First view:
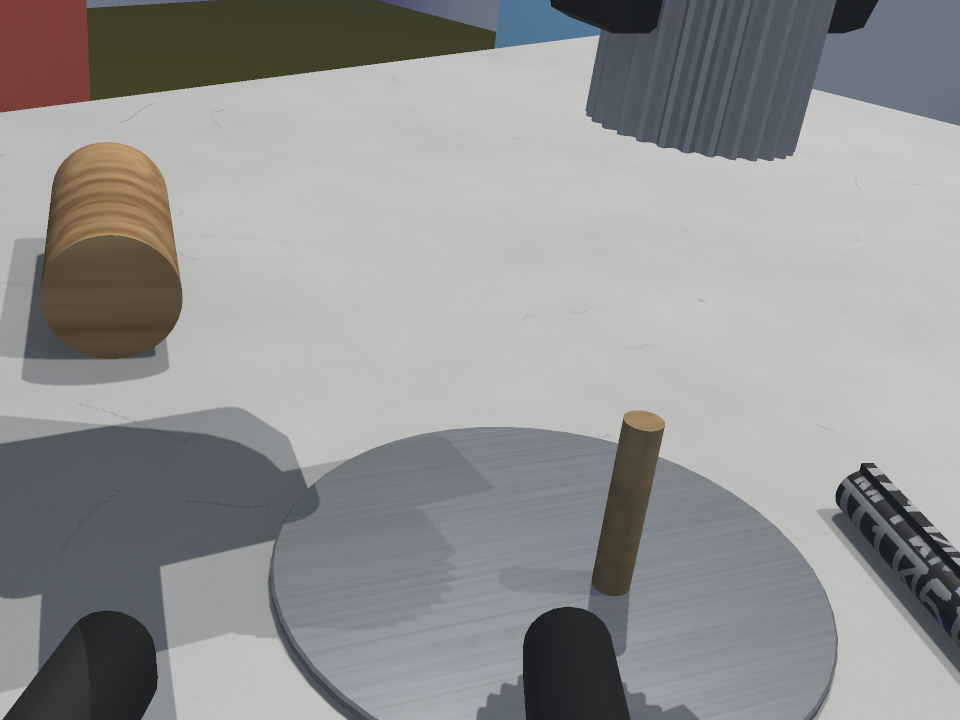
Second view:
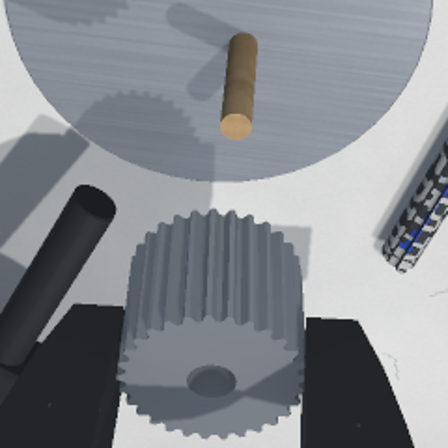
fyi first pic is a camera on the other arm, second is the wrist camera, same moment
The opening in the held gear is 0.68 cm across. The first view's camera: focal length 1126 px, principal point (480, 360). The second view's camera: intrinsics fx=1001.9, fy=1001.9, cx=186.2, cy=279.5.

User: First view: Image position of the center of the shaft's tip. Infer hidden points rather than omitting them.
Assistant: (644, 420)
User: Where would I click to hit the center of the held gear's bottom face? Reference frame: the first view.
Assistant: (689, 129)
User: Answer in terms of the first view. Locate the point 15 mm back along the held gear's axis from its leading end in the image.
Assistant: (718, 4)
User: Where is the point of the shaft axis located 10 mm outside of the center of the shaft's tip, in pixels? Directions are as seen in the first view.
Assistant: (657, 356)
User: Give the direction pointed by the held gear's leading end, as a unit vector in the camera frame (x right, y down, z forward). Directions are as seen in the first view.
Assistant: [-0.15, 0.89, 0.42]
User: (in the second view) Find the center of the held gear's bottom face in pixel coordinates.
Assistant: (215, 274)
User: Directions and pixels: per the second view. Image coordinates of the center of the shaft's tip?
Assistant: (235, 126)
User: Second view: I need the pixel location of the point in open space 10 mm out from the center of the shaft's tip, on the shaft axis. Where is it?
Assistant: (232, 160)
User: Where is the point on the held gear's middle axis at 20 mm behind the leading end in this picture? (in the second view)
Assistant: (211, 374)
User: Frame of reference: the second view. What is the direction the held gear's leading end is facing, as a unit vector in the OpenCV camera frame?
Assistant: [0.05, -0.69, 0.72]
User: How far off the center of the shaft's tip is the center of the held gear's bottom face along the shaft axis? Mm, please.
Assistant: 40.6 mm
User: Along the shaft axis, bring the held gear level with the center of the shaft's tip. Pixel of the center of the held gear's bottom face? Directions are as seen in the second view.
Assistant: (231, 119)
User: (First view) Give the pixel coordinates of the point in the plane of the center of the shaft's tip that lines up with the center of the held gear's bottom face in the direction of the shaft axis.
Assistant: (631, 415)
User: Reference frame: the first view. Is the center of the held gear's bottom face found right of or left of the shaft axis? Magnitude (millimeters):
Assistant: left, 1.8 mm
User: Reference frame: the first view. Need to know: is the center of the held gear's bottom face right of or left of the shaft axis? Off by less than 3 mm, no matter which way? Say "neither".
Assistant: neither
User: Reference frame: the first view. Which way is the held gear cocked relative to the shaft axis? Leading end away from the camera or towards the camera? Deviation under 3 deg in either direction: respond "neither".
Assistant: neither
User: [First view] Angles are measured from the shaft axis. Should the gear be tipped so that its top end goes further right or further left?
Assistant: left
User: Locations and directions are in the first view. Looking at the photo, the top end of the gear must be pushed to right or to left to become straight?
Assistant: left
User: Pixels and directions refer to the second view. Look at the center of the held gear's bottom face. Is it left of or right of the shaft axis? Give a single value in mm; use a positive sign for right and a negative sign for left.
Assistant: -1.0
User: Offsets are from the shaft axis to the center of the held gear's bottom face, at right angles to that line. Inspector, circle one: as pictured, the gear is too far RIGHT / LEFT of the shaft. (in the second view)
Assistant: Left
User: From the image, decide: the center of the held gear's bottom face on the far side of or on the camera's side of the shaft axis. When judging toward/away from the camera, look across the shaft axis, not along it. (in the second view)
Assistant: camera's side
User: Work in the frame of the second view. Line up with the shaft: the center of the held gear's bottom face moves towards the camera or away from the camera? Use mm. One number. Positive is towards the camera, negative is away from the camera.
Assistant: -1.6
